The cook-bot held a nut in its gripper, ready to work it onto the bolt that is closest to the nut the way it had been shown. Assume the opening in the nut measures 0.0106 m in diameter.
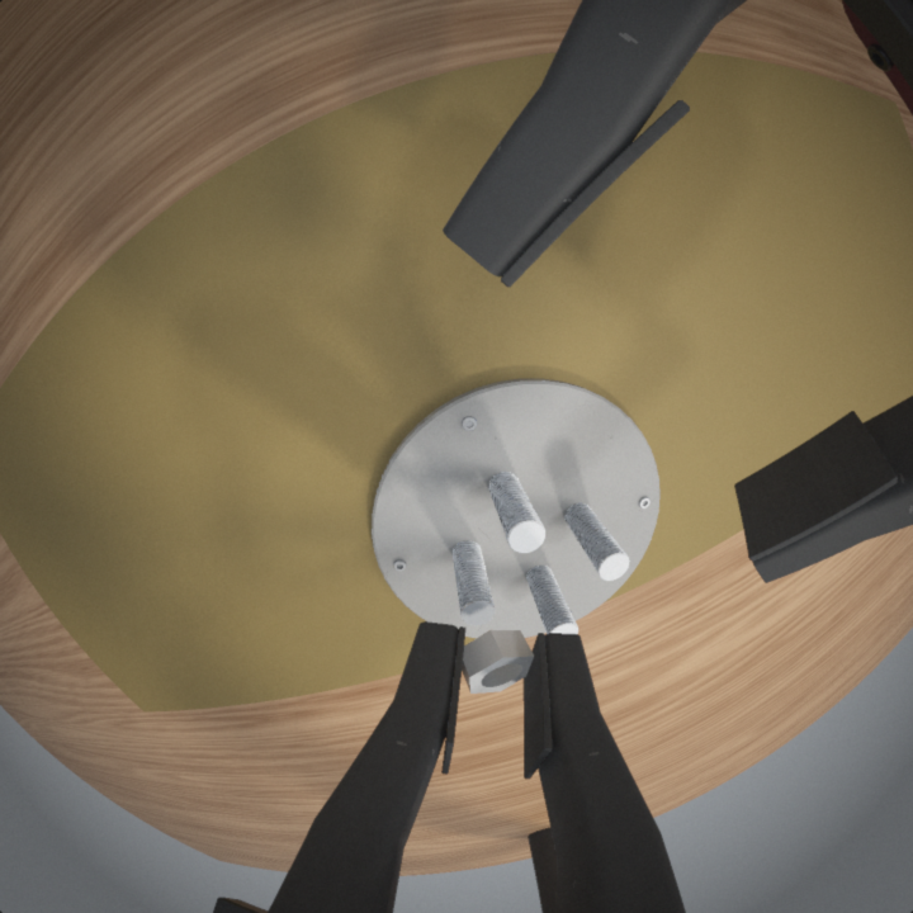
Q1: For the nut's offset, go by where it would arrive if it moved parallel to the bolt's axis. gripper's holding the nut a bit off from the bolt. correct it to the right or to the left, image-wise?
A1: to the left

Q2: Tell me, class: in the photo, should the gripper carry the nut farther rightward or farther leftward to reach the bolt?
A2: It should carry it farther leftward.

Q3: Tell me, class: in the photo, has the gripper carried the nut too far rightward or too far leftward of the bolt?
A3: It has carried it too far rightward.

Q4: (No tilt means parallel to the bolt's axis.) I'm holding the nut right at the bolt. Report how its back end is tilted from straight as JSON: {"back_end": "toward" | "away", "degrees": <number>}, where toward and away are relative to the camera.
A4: {"back_end": "away", "degrees": 12}

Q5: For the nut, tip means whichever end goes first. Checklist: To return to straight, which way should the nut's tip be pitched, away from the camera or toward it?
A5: The tip should be pitched 12° away from the camera.

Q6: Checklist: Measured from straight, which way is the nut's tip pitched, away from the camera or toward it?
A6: The tip is pitched 12° toward the camera.

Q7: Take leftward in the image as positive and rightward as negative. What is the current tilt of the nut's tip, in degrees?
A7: 11°

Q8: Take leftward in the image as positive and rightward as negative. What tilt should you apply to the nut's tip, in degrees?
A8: -11°
